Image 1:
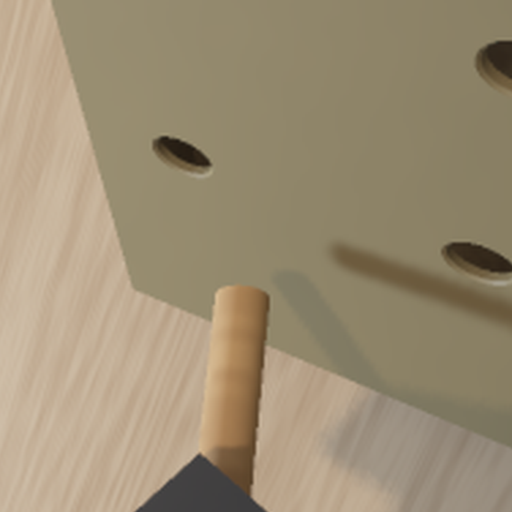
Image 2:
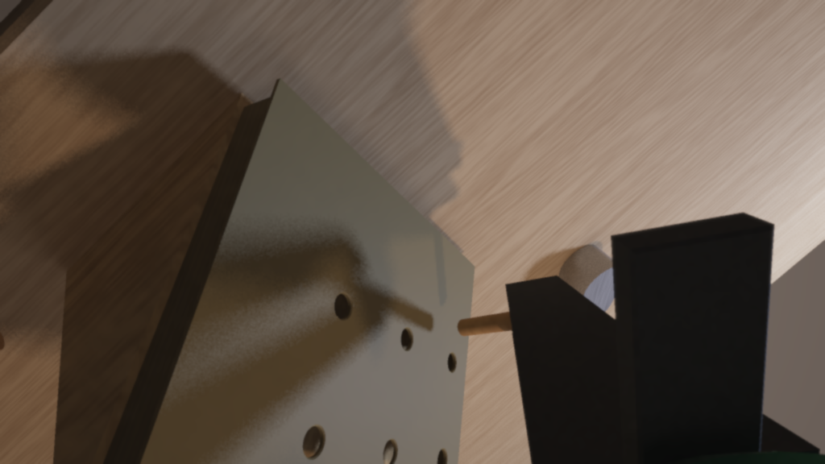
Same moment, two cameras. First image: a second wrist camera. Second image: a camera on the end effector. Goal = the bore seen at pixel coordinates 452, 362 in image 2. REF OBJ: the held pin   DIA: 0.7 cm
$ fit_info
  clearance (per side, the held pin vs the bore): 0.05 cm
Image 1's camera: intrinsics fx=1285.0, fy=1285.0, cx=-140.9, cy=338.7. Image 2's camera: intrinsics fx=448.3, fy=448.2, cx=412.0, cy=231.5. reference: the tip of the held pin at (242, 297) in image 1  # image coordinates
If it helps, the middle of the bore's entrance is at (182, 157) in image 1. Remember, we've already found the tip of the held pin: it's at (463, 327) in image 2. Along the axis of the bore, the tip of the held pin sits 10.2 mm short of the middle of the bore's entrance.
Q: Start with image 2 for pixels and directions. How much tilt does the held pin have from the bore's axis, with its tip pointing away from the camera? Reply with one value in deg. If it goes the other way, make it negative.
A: 21
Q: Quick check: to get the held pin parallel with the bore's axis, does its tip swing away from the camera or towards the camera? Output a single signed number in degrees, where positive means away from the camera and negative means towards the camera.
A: -21
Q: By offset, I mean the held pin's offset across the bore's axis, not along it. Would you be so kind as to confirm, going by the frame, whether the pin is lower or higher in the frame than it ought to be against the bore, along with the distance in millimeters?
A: Higher, 14 mm
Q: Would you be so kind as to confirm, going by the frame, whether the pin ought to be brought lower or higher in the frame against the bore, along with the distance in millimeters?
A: Lower, 14 mm
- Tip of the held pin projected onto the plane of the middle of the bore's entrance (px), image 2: (441, 327)
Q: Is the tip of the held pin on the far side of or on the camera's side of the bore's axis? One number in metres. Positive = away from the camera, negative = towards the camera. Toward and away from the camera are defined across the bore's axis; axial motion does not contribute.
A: -0.010
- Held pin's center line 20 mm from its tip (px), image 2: (499, 322)
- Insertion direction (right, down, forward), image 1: [0.53, -0.82, 0.20]
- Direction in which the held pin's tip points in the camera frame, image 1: [0.20, -0.91, 0.37]
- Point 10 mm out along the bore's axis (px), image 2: (473, 363)
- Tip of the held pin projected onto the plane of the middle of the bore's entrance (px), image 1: (278, 234)
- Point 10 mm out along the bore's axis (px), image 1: (145, 218)
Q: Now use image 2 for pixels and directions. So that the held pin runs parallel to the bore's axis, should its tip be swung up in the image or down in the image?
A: Up
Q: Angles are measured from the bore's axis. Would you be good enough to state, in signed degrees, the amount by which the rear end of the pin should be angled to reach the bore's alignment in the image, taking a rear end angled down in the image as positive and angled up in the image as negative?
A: +4°
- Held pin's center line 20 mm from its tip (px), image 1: (228, 437)
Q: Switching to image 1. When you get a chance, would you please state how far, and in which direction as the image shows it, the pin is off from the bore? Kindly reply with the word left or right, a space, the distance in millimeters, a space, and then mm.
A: right 16 mm
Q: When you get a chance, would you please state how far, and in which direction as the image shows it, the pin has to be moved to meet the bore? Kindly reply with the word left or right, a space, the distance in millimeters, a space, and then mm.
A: left 16 mm
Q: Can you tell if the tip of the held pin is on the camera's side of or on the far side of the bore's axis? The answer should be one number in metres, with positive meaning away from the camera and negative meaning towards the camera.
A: 0.007
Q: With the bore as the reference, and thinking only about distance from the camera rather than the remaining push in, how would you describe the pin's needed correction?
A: Closer to the camera
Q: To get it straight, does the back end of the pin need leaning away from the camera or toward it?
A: Away from the camera
